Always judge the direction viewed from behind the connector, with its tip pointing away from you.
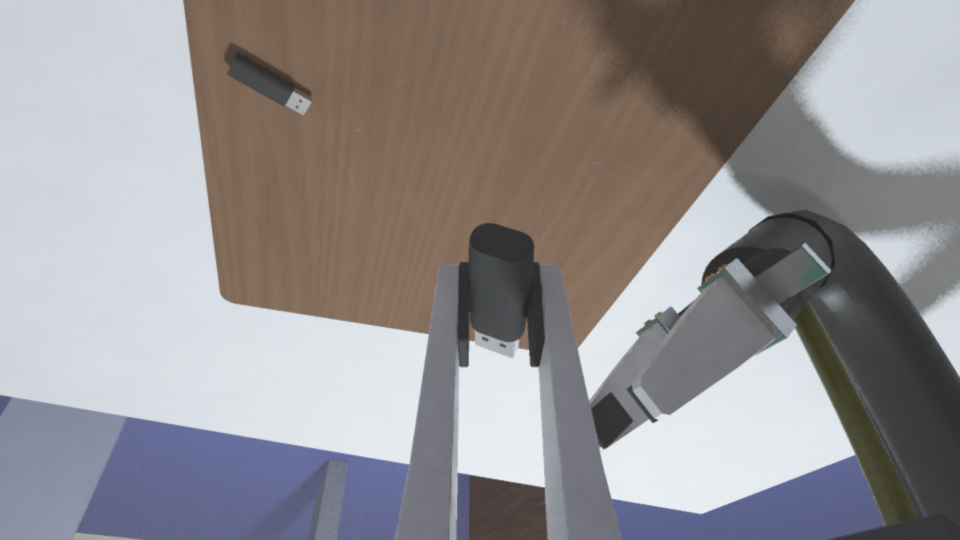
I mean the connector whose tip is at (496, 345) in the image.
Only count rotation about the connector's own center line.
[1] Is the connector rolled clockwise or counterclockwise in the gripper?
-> Clockwise
